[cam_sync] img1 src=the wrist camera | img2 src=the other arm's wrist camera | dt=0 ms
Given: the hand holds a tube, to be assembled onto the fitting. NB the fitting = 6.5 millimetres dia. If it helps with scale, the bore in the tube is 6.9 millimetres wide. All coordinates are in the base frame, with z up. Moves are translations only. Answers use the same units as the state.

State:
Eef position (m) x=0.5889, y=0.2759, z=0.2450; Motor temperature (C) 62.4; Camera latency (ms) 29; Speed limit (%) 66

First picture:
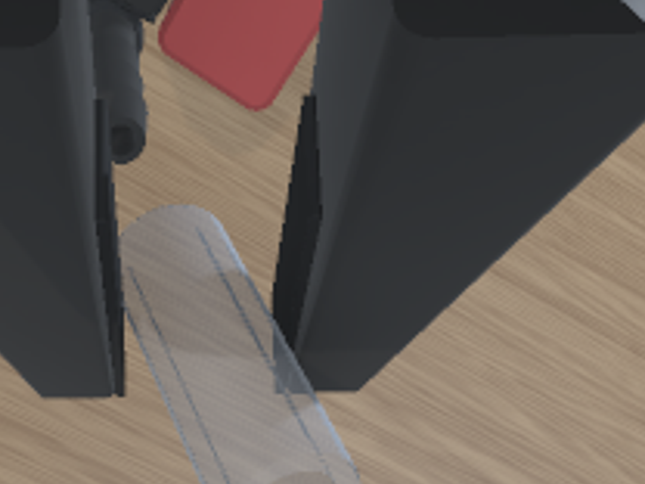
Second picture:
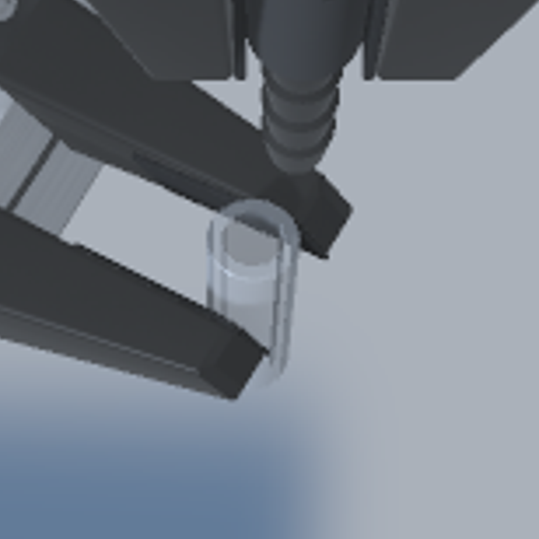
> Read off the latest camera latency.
29 ms
